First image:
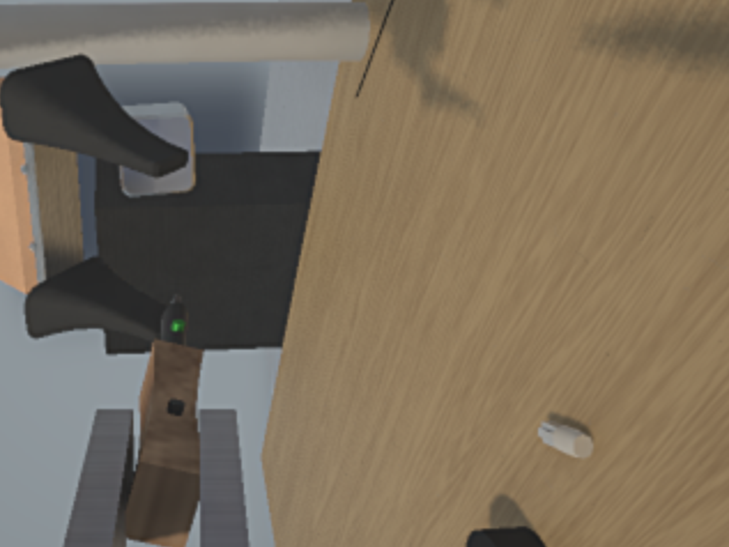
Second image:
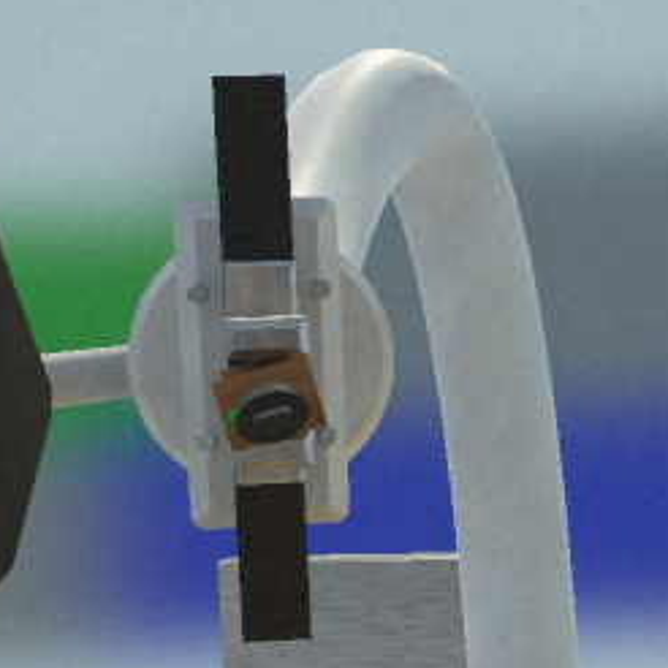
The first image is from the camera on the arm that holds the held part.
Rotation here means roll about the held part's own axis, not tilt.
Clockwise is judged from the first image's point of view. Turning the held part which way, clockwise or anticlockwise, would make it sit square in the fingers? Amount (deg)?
14 deg anticlockwise
